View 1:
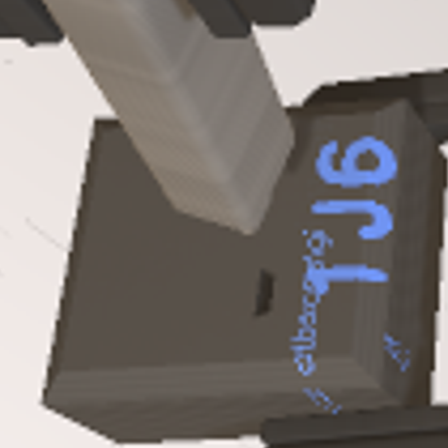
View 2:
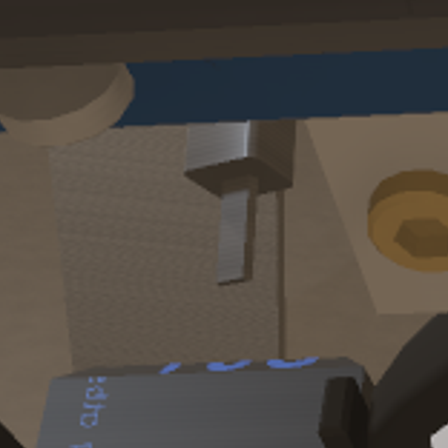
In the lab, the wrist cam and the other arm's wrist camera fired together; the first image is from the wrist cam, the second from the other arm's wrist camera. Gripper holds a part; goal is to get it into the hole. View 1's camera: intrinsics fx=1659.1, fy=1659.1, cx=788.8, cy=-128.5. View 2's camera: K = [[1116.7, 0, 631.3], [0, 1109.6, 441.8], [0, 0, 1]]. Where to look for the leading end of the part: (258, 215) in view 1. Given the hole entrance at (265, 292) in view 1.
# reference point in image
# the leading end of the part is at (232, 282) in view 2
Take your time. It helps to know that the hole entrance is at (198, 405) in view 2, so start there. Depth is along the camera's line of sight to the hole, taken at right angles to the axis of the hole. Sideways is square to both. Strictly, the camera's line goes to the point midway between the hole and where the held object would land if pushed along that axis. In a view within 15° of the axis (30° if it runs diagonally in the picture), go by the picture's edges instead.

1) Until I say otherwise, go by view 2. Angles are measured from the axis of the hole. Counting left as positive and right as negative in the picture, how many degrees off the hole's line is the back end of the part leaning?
4°

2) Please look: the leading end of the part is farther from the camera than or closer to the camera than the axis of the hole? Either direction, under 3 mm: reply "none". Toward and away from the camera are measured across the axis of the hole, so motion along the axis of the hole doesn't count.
closer

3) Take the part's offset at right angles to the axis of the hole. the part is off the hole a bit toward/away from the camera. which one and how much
toward, 4 mm

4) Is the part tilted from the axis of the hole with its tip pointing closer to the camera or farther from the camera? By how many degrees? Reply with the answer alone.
farther, 9°

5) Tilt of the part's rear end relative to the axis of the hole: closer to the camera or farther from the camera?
closer

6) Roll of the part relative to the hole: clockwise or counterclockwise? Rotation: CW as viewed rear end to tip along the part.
clockwise

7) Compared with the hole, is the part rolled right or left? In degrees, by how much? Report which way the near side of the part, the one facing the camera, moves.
left, 18°

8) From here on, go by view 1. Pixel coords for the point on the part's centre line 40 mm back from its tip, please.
(151, 7)

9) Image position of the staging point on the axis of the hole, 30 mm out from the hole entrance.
(127, 177)

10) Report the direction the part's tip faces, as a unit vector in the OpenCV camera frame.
[-0.10, 0.51, 0.86]

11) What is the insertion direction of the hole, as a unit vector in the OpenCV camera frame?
[0.07, 0.50, 0.86]

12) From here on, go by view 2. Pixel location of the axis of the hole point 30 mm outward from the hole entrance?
(236, 156)

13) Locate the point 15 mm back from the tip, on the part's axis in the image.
(241, 144)

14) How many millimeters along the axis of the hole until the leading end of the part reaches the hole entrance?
12 mm

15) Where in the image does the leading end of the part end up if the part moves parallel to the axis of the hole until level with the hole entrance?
(216, 389)

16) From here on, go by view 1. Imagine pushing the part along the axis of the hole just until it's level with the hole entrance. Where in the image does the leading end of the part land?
(303, 257)
